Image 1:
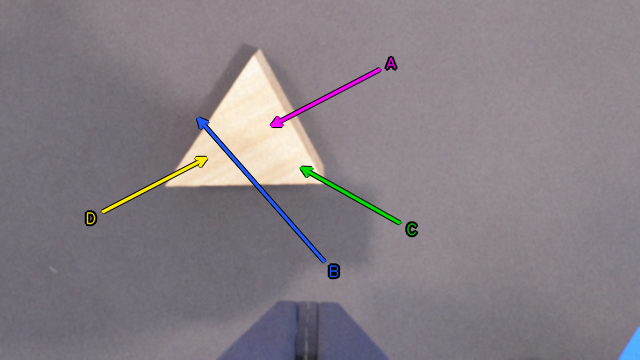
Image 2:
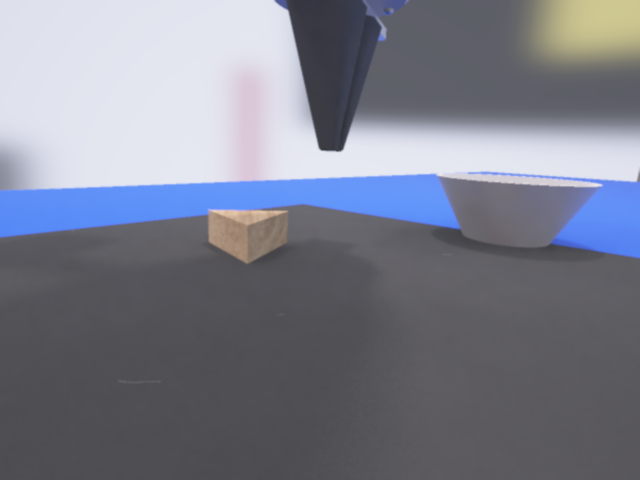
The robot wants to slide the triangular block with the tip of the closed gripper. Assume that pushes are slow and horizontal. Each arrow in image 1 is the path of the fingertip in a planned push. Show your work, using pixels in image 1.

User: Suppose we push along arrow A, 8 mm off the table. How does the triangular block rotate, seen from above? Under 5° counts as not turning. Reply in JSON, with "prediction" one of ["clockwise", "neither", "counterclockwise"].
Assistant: Center of mass: (250, 136)
Path: (379, 69) to (272, 125)
The line of the push goes through the center of mass.
That leaves almost no lever to turn it.
Answer: {"prediction": "neither"}
